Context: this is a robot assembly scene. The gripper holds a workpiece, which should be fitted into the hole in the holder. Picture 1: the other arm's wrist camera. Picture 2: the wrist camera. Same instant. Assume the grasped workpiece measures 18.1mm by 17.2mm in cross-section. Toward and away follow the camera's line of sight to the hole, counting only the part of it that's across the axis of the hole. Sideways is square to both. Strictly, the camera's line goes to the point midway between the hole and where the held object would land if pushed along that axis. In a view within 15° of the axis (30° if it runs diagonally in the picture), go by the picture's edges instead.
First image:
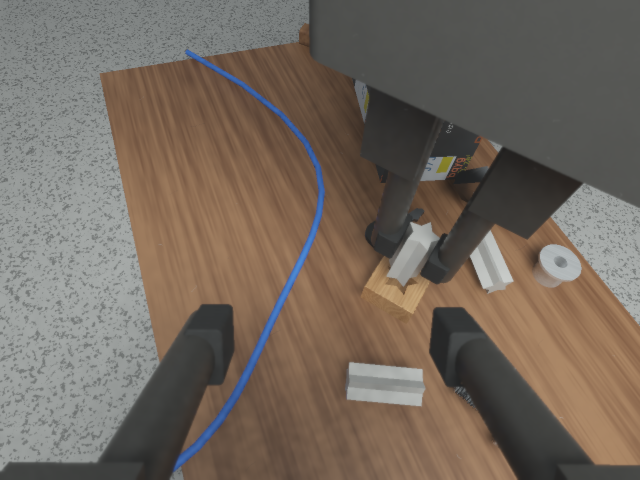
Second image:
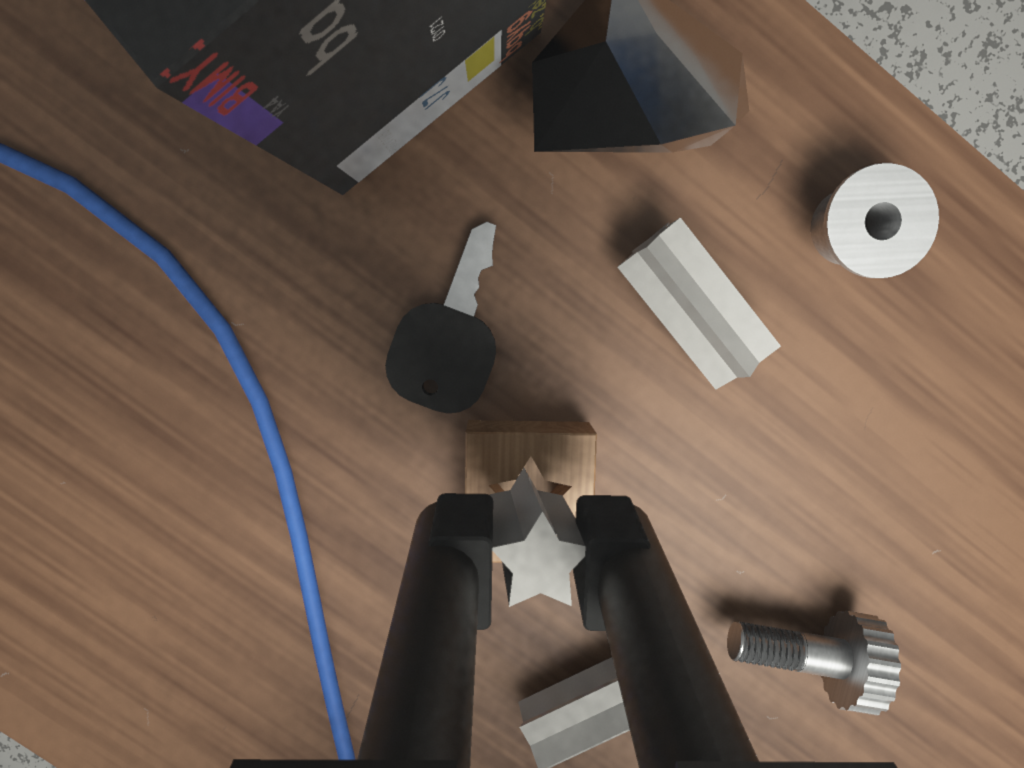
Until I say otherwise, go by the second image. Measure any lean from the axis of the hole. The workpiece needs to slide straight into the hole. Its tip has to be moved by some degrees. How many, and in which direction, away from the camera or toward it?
2.3 degrees, toward the camera.
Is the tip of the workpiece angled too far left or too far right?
Too far left
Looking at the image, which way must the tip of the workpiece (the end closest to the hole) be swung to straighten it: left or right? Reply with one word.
right
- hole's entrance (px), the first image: (400, 278)
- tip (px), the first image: (400, 272)
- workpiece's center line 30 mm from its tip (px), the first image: (418, 243)
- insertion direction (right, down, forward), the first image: [-0.08, 0.54, 0.84]
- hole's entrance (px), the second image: (529, 498)
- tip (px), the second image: (523, 508)
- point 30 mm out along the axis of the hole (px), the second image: (536, 543)
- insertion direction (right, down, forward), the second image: [-0.02, -0.14, 0.99]
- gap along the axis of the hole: 6.6 mm
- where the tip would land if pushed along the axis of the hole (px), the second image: (522, 499)
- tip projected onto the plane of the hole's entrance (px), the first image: (397, 277)
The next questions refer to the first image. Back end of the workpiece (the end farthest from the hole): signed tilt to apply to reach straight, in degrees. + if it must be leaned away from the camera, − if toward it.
-2.6°
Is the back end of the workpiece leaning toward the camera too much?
No
